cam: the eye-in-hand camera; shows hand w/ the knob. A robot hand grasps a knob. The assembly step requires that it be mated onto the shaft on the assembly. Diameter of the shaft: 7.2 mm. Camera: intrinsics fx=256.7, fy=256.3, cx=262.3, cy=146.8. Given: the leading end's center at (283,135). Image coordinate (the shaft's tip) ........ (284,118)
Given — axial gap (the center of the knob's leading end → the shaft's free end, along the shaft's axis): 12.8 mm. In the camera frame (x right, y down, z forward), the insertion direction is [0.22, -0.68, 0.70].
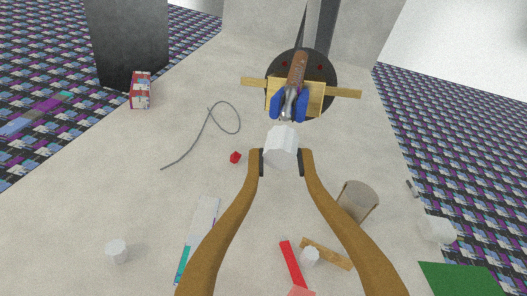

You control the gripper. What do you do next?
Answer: Tilt the knob's tail end 2° left and 3° towards the camera, pivoting on its leading end. Move the knob 2 mm left and 2 mm towards the camera. Then guide it straight on.
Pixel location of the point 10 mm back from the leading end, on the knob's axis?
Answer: (280,148)
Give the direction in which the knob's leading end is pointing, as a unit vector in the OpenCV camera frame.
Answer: [0.19, -0.73, 0.66]
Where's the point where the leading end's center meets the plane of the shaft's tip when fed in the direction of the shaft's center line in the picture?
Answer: (286,122)
